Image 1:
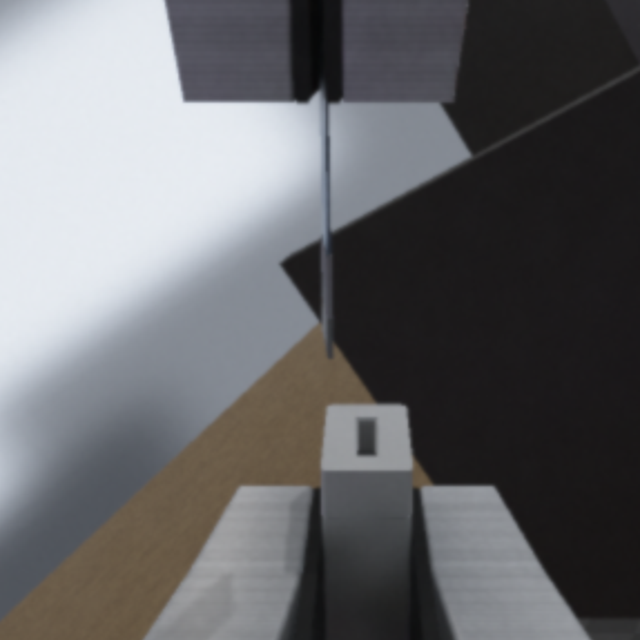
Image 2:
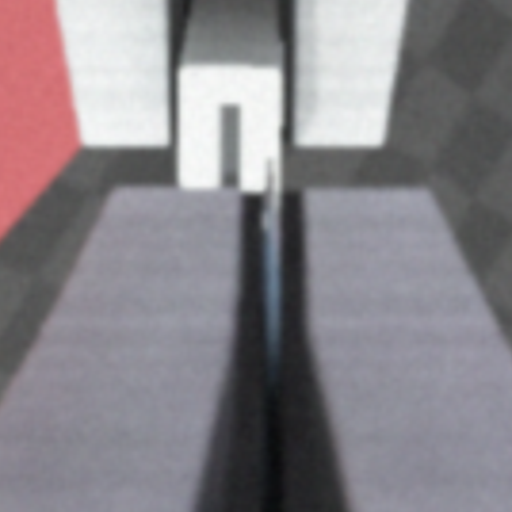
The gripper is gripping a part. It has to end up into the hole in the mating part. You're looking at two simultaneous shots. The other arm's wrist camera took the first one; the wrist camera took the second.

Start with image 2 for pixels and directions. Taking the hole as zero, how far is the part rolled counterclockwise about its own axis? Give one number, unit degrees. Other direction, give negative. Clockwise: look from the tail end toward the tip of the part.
6

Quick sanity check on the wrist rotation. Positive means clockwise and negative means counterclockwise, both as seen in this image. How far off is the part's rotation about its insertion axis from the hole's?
-6°

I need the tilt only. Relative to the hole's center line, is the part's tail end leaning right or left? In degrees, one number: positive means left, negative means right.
0

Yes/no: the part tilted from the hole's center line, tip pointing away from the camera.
Yes

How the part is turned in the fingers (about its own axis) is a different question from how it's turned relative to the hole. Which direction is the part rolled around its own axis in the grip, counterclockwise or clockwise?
Counterclockwise

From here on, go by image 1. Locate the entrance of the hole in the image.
[366, 435]

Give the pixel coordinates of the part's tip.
[327, 344]

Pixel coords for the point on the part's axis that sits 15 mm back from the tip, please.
[325, 190]

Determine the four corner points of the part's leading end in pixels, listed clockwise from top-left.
[322, 331], [327, 331], [333, 359], [327, 359]

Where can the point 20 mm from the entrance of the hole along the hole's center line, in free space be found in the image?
[366, 240]

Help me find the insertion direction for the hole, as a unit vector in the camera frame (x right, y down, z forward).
[0.00, 0.93, 0.36]

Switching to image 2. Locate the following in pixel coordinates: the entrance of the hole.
[229, 149]

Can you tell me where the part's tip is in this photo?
[273, 197]

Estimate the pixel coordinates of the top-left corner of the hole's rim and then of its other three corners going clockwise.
[218, 104], [240, 104], [240, 193], [219, 193]

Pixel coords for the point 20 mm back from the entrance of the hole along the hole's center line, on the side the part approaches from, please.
[222, 261]

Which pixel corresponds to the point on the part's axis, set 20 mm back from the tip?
[271, 315]

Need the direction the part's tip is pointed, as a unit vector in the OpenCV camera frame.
[-0.01, -0.26, 0.97]

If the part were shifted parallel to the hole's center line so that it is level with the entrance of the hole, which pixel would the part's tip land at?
[273, 147]

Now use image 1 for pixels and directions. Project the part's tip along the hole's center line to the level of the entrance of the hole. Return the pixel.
[329, 436]
